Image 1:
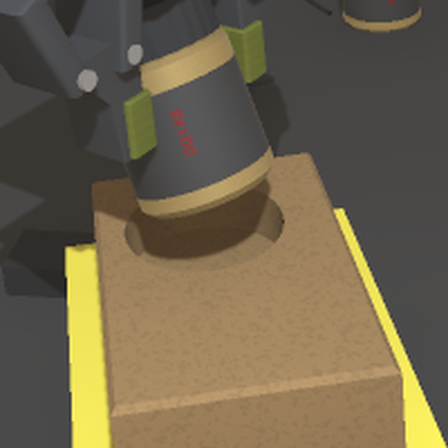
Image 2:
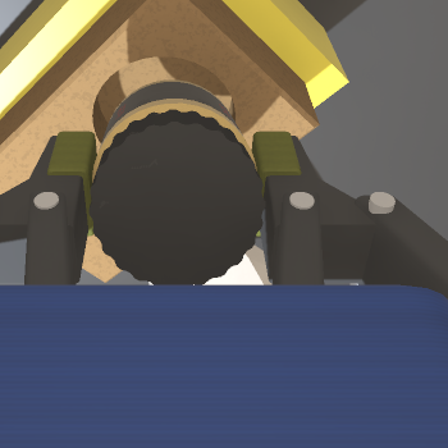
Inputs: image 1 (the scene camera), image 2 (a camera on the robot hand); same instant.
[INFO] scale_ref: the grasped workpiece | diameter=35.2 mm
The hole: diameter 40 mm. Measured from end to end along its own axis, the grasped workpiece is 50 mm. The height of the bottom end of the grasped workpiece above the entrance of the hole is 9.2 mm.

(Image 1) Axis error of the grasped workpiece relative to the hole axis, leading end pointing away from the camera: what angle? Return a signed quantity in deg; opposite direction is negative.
-16
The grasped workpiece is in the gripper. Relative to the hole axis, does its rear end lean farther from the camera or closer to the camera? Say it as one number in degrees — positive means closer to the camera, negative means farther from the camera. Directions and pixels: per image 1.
-16
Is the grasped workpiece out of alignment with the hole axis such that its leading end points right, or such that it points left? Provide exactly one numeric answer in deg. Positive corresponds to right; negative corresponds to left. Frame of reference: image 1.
15
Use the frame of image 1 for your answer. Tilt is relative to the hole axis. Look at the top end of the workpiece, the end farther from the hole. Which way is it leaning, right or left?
Left
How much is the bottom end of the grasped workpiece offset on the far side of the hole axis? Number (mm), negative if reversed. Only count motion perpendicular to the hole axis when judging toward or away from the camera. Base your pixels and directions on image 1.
0.6
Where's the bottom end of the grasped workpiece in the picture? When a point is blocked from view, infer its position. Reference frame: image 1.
(210, 190)
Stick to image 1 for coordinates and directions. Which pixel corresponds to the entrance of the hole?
(204, 224)
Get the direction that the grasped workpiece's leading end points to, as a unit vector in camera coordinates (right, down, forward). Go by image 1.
[0.35, 0.93, 0.04]
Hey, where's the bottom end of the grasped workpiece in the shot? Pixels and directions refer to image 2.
(171, 143)
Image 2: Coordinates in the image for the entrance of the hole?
(164, 120)
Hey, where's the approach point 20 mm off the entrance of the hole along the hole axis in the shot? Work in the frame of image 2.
(163, 164)
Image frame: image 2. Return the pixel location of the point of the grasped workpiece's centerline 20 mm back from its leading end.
(173, 164)
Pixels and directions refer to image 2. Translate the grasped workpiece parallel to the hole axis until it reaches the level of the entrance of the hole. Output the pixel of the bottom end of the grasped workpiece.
(171, 125)
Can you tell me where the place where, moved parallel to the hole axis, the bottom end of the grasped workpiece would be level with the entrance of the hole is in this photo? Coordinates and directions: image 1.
(213, 222)
